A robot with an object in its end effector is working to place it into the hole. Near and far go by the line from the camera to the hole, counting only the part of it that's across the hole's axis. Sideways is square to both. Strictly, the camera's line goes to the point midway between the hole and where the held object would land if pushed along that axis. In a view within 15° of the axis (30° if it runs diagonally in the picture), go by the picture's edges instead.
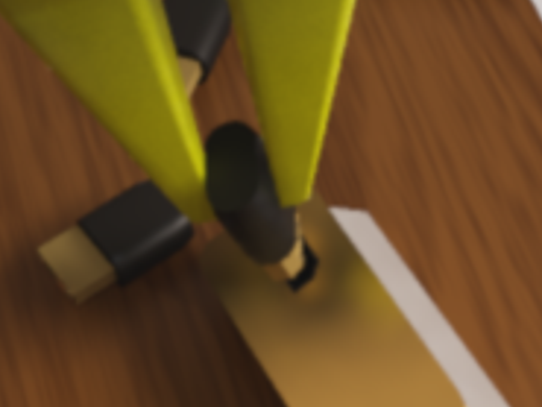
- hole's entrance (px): x=289, y=251
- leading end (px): x=286, y=244
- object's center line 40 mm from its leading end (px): x=231, y=167
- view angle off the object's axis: 30.5°
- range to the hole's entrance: 24.9 cm
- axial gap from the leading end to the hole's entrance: 1.2 mm
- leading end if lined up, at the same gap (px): x=288, y=249
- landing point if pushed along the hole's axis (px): x=287, y=246
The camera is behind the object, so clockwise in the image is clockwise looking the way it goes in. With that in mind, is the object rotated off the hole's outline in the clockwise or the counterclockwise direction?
It's rotated off in the clockwise direction.
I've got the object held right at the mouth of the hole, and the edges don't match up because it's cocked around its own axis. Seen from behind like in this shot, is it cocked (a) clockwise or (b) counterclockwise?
a
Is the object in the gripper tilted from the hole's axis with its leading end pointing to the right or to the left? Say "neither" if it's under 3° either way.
neither
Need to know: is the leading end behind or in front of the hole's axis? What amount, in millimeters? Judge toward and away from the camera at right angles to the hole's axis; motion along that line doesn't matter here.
behind, 1.5 mm
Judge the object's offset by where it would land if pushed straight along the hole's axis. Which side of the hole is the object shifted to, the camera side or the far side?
The far side, 1.5 mm.
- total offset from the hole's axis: 1.6 mm
